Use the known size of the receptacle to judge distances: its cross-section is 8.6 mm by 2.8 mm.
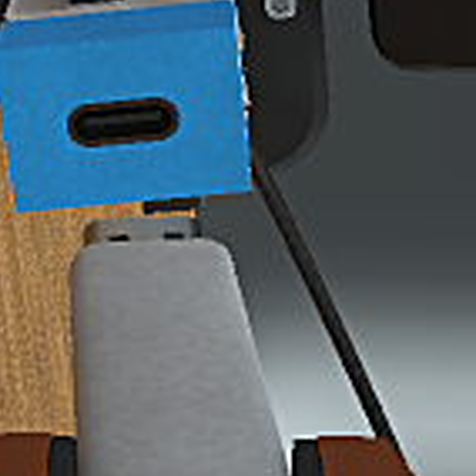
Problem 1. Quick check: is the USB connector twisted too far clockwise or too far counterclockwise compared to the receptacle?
clockwise
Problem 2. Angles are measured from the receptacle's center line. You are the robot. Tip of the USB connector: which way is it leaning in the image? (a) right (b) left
b
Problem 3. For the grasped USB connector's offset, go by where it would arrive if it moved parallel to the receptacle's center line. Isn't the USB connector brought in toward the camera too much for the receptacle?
Yes
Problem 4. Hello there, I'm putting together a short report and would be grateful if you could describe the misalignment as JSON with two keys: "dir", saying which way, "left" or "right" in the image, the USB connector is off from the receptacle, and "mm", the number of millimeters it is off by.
{"dir": "right", "mm": 2.4}
